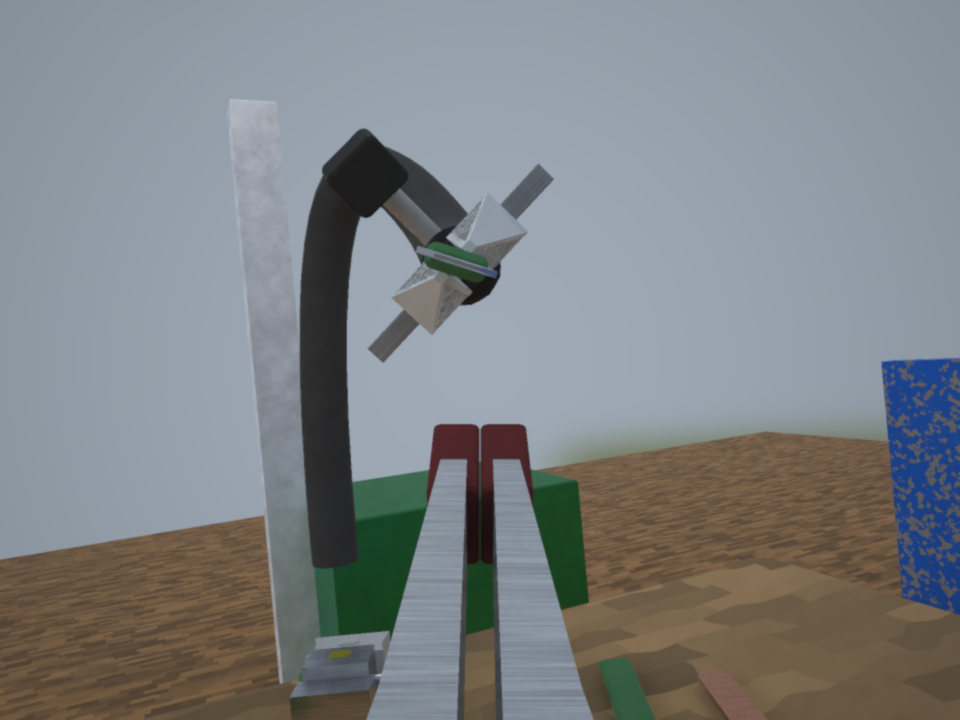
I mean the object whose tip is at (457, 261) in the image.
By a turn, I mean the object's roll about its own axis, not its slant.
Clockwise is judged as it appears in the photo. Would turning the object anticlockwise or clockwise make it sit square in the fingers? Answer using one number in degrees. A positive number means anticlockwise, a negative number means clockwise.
-26

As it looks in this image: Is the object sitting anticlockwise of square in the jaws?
yes

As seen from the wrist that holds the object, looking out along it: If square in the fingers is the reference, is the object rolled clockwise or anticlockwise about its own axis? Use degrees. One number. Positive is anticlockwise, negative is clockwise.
-26

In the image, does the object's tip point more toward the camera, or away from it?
toward
